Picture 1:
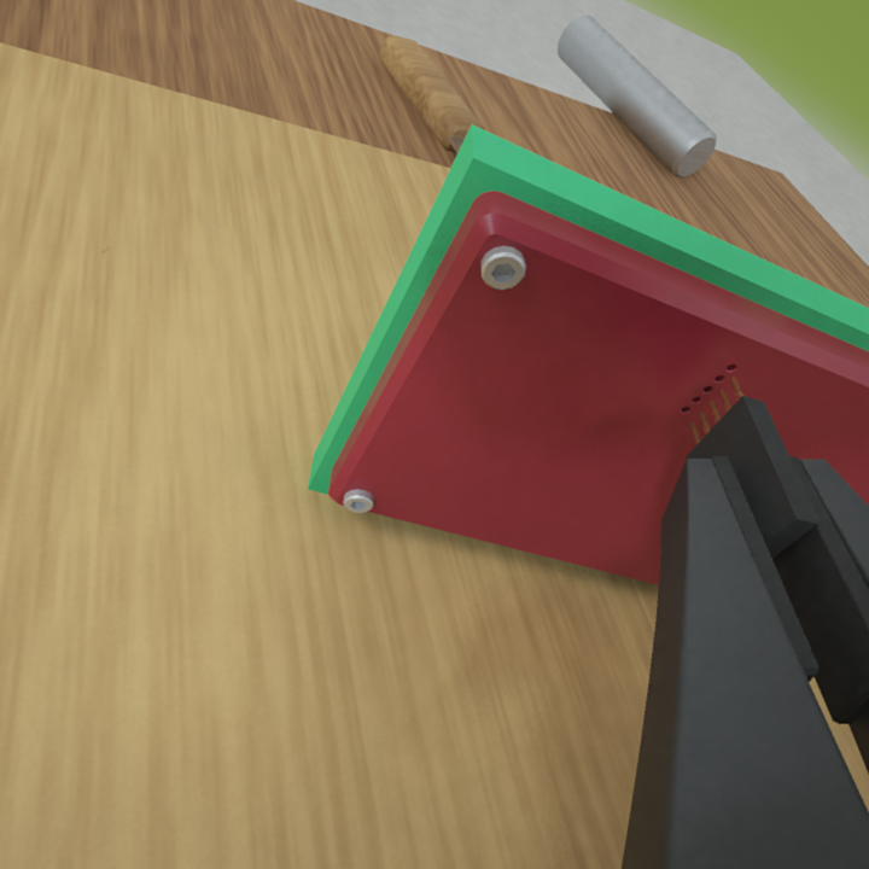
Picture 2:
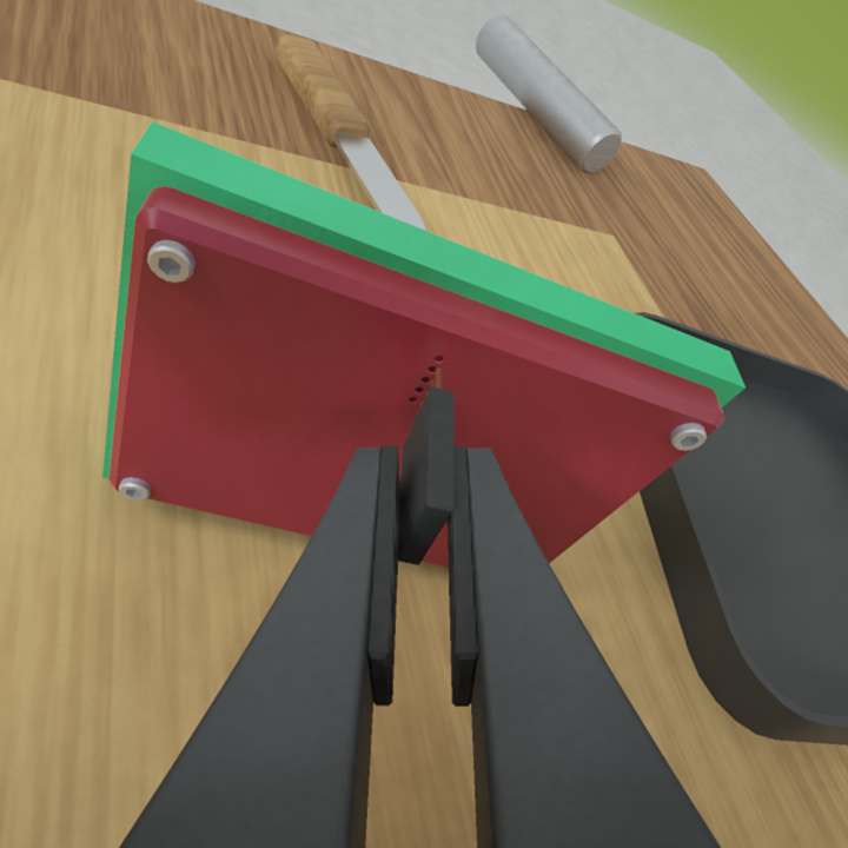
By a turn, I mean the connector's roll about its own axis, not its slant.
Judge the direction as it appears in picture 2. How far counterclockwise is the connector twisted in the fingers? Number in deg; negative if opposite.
-18
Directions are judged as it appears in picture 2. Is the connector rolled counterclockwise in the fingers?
no
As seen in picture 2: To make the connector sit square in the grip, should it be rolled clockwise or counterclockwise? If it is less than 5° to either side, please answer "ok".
counterclockwise
